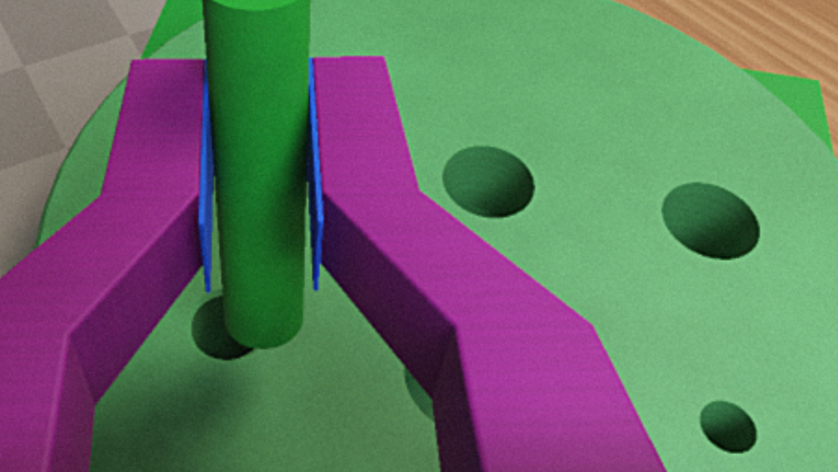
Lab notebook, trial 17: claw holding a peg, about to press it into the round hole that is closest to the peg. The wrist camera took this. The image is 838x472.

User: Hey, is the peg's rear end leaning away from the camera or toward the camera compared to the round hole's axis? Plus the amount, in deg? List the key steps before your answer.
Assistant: If it were straight, the peg would be seen about 29° from end-on
It's seen about 38° from end-on
Its rear end leans 38 - 29 = 9° away from the camera, so its tip points toward the camera
=> 9° away
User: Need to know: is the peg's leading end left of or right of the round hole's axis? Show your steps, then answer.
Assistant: Tip at (263, 316), round hole at (227, 324)
Gap along the axis ≈ 16.2 mm
Pushed straight in, it lands at (264, 361)
Its miss has a component of 35.2 px right
Scale that way ≈ 5.52 px/mm
Offset = 35.2 / 5.52 = 6.4 mm
=> Right
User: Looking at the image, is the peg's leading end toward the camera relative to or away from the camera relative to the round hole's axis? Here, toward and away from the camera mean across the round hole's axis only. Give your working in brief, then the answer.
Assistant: Tip at (263, 316), round hole at (227, 324)
Gap along the axis ≈ 16.2 mm
Pushed straight in, it lands at (264, 361)
Its miss has a component of 38.8 px toward the camera
Scale that way ≈ 4.98 px/mm
Offset = 38.8 / 4.98 = 7.8 mm
=> Toward
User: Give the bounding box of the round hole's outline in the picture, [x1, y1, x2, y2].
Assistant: [190, 292, 263, 357]
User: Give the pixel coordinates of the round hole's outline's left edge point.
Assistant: (190, 326)
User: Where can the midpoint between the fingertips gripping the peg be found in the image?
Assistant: (258, 96)
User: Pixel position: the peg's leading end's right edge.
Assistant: (303, 314)
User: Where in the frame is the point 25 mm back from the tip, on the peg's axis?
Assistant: (261, 209)
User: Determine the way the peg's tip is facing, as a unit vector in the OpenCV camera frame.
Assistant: [0.01, 0.74, 0.67]
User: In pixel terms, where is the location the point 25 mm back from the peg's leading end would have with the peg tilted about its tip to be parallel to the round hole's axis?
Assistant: (262, 230)
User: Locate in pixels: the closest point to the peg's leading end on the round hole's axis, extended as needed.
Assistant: (223, 277)
